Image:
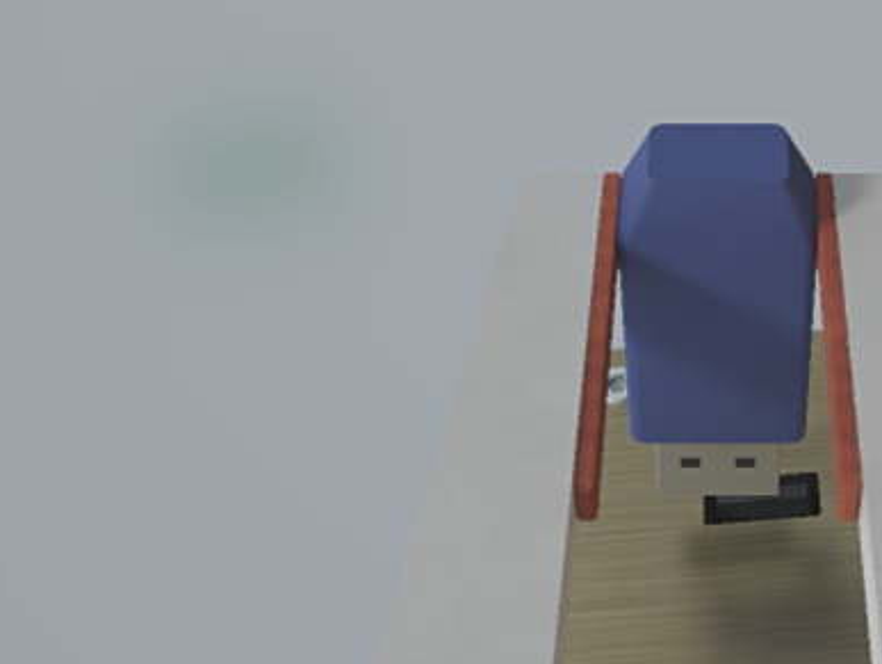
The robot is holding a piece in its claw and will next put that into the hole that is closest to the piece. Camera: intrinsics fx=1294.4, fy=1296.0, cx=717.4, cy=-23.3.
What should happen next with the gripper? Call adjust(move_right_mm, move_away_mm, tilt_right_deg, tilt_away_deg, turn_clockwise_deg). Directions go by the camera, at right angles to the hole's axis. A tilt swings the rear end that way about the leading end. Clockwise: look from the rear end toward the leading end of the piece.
adjust(3.7, 0.4, -9, -4, -1)

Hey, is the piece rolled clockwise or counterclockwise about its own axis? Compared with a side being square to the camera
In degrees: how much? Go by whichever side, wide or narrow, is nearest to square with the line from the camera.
0°

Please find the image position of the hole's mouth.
(761, 498)

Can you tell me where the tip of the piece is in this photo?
(717, 476)

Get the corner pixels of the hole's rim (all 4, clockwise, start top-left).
(702, 481), (818, 471), (821, 516), (702, 525)

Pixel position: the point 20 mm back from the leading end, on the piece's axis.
(717, 348)

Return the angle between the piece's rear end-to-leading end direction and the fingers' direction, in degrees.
90

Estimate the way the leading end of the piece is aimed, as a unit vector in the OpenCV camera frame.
[0.00, 0.81, 0.59]

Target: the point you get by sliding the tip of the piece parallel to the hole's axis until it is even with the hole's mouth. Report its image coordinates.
(727, 511)
